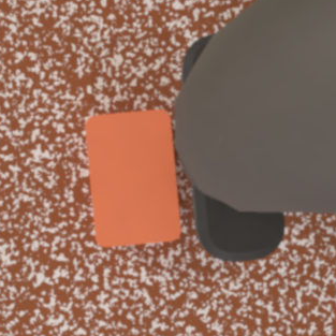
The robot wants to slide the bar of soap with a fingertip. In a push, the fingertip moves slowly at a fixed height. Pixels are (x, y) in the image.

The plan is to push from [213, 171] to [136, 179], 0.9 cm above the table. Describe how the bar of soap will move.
It slides along with almost no turn.
